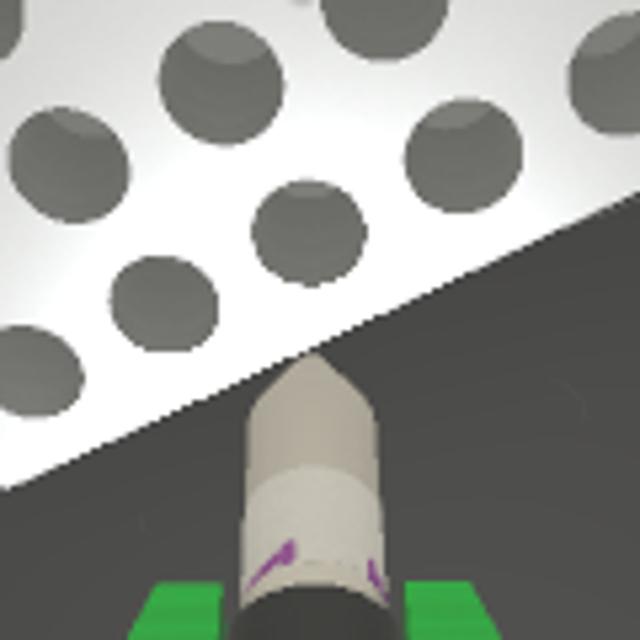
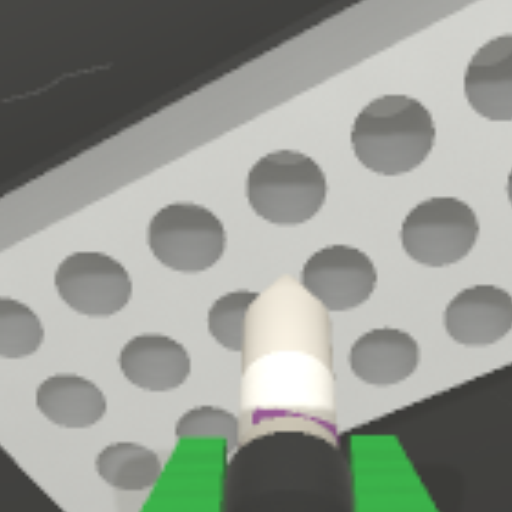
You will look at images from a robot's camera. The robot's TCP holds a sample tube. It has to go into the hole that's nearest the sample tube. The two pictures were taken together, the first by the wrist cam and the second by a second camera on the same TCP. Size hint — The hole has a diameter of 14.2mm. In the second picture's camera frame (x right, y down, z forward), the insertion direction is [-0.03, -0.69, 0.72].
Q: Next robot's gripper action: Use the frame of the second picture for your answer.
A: It's lined up and straight, so guide it straight in.
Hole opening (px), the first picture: [309, 234]
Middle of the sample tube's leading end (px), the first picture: [311, 367]
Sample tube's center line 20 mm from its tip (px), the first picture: [312, 479]
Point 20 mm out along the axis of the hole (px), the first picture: [310, 320]
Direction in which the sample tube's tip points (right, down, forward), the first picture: [-0.03, -0.69, 0.72]
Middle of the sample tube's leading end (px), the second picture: [286, 283]
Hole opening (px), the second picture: [286, 188]
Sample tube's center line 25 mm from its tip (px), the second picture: [287, 382]
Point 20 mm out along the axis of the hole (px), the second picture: [286, 247]
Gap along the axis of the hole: 30.3 mm
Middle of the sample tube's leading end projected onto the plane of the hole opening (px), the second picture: [285, 191]
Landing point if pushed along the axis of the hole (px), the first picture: [309, 231]
